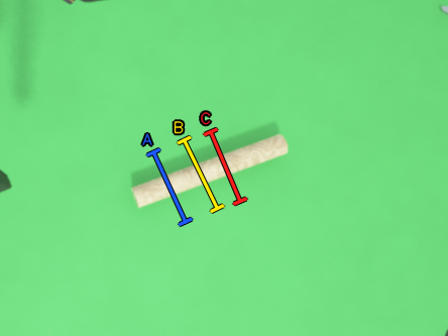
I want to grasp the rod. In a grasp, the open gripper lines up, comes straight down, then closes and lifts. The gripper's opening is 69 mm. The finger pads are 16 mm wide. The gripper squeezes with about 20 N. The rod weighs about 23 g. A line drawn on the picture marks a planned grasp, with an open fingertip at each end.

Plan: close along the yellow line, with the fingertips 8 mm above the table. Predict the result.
It's held firmly, and lifts cleanly.
